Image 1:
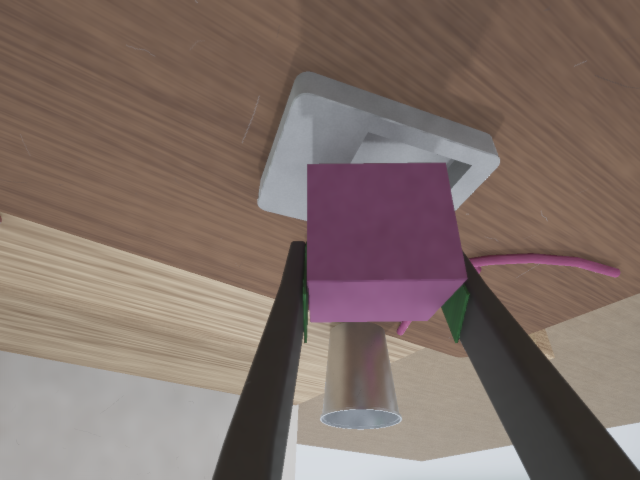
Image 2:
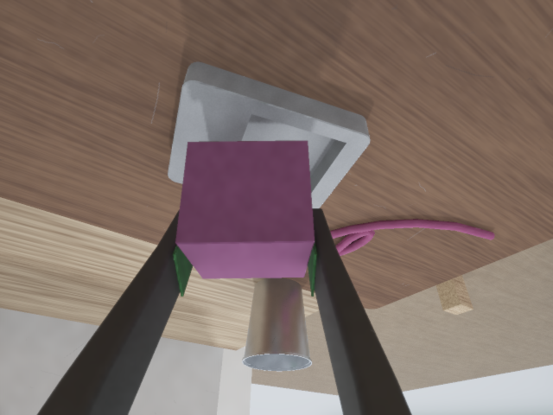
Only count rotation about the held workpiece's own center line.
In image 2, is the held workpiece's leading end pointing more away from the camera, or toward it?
Away
